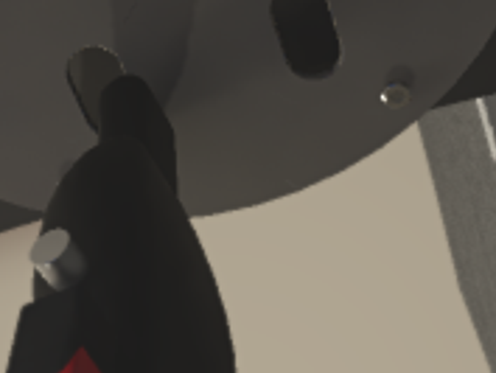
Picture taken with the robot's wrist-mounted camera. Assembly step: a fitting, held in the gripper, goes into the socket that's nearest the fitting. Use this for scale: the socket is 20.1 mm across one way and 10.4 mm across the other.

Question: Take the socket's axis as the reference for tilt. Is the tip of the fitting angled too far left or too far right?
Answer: Too far left
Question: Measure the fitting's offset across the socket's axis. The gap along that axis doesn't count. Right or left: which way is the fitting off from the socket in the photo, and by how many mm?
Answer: Right, 7 mm
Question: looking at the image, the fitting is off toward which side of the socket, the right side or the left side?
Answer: the right side
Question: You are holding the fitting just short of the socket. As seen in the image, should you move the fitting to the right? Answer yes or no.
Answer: No
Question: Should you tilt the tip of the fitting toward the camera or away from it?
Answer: away
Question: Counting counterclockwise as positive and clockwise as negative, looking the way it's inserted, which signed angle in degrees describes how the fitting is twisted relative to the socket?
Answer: 5.1°
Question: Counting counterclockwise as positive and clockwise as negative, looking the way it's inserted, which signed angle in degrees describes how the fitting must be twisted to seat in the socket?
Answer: -5.1°
